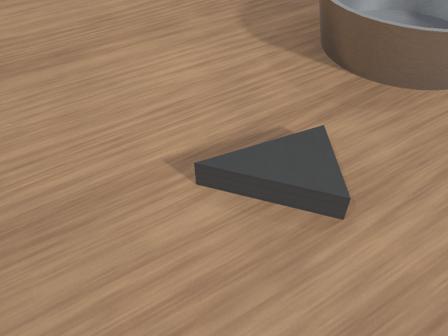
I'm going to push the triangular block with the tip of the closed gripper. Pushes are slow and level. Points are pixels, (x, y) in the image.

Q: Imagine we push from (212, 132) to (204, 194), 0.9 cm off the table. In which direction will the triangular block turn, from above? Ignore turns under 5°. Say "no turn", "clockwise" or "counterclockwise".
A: counterclockwise
